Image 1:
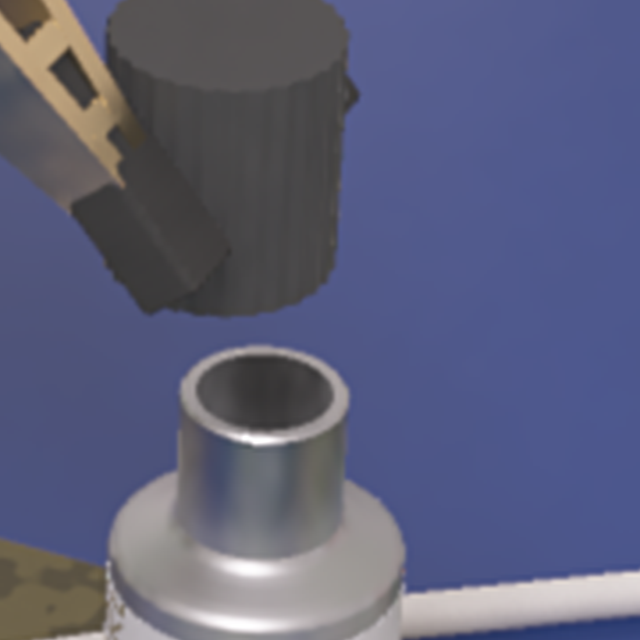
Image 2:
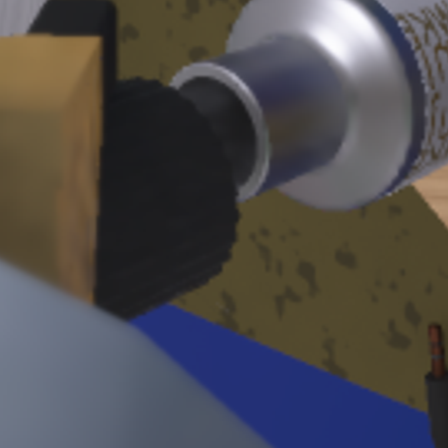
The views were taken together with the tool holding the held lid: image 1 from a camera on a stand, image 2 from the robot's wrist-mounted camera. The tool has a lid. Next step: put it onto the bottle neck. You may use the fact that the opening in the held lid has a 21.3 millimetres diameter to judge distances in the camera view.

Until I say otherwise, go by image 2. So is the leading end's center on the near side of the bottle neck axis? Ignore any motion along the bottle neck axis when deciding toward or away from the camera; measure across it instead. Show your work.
Image 2: leading end at (156, 184), bottle neck at (211, 134)
Image 1: leading end at (218, 253), bottle neck at (264, 391)
Let g be the gap along the axis, d the offset away from image 2's camera, and s the offset downward in image 2
s ≈ 3.3 mm
In image 2 it looks 8.3 mm out along the axis: 0.72 g + 0.69 d - 0.01 s = 8.3
In image 1 it looks -5.9 mm across the axis (right is positive): 0.99 d - 0.16 s = -5.9
Solving: g = 16.8 mm, d = -5.4 mm
So: yes
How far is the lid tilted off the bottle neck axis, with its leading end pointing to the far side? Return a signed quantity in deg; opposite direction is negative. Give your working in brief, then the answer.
If it were straight, the lid would be seen about 49° from end-on
It's seen about 49° from end-on
Its rear end leans 49 - 49 = 0°
So: 0
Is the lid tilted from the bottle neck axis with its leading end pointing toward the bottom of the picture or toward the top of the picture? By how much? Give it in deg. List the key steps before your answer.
Leading end at (156, 184)
10 mm back along its center line: (95, 208)
If it were straight, that would be at (95, 208)
The difference has a component of 0.0 px toward the top of the picture
At about 8.74 px/mm, that's 0.0 / 8.74 = 0.0 mm
Its rear end leans asin(0.0 / 10) = 0° that way
So: 0°
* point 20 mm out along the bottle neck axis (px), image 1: (272, 243)
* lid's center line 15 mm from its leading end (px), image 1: (223, 138)
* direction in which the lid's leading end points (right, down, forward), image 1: [-0.06, 0.82, 0.57]
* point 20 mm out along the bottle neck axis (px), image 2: (100, 176)
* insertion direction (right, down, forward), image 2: [0.65, -0.20, 0.73]
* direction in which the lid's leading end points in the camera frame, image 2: [0.65, -0.20, 0.73]
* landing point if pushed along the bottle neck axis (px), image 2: (248, 148)
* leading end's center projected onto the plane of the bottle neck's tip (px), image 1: (213, 377)
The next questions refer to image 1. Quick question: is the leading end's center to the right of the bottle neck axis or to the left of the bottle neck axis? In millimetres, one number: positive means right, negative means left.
-5.9
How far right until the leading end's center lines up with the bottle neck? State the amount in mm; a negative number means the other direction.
5.9
